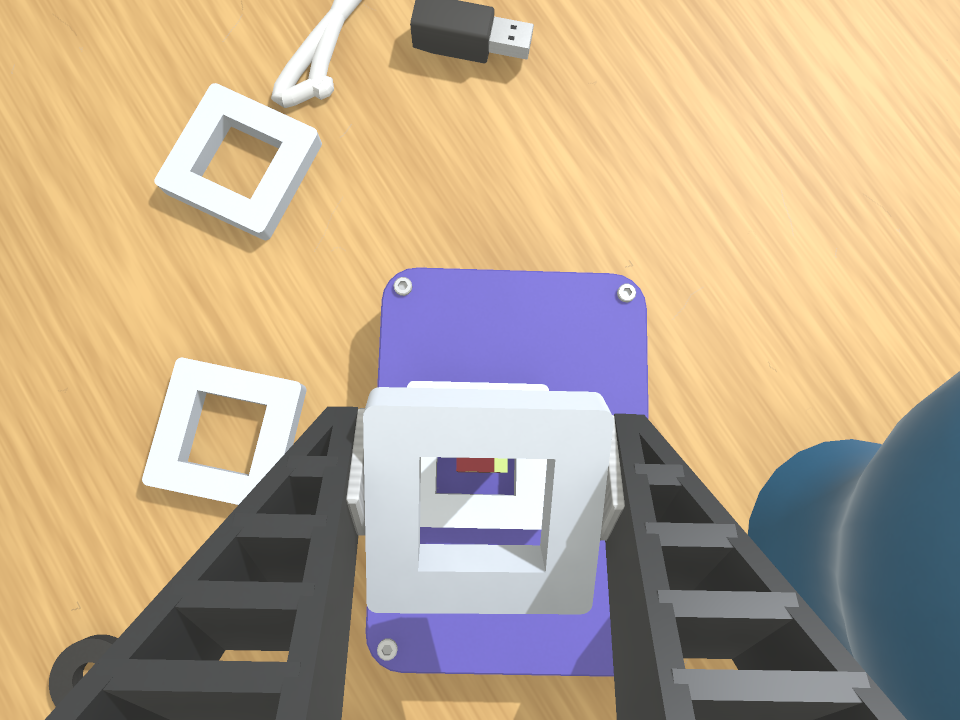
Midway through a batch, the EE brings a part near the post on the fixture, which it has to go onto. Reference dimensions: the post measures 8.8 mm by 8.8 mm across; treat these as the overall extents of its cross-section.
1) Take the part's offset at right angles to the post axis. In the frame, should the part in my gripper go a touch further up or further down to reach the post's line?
up
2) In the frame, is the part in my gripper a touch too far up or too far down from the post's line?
down
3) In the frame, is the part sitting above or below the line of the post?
Below
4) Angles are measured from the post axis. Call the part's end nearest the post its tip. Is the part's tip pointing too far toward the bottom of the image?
No
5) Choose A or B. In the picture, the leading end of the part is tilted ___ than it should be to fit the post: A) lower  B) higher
B
